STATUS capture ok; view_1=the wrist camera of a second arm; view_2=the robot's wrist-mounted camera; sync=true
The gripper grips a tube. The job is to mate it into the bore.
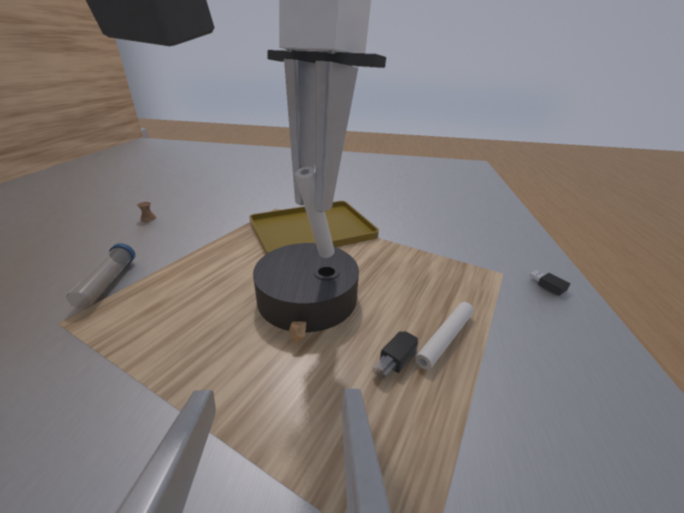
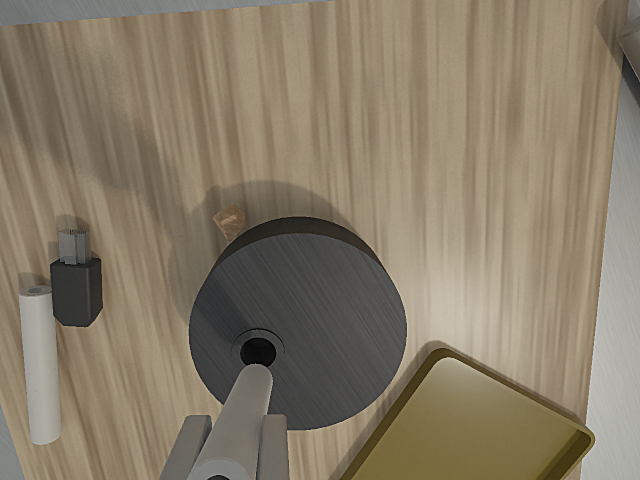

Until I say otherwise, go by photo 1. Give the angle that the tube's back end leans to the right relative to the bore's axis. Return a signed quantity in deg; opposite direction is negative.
-10.9
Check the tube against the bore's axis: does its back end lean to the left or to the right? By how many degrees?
left, 10.9 degrees
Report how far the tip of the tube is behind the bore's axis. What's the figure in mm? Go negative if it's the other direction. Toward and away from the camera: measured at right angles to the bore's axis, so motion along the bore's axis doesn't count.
1
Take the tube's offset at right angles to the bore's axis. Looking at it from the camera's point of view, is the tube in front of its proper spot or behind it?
behind
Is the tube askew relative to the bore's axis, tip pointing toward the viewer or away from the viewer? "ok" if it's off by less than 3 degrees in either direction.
away
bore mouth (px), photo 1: [326, 271]
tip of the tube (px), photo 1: [326, 252]
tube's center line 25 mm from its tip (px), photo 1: [321, 232]
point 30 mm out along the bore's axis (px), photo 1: [326, 243]
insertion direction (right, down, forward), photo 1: [-0.03, 0.85, 0.53]
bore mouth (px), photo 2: [258, 353]
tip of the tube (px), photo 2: [255, 381]
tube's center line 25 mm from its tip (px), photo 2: [248, 401]
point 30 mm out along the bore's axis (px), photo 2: [251, 393]
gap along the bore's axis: 21 mm
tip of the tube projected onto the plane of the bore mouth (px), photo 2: [259, 354]
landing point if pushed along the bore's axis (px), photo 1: [326, 271]
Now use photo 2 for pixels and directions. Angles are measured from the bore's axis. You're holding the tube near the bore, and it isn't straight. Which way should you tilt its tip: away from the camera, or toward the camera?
toward
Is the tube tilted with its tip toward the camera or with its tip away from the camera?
It's tilted 18.1° with its tip away from the camera.
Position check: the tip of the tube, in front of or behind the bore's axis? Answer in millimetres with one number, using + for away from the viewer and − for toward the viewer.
1
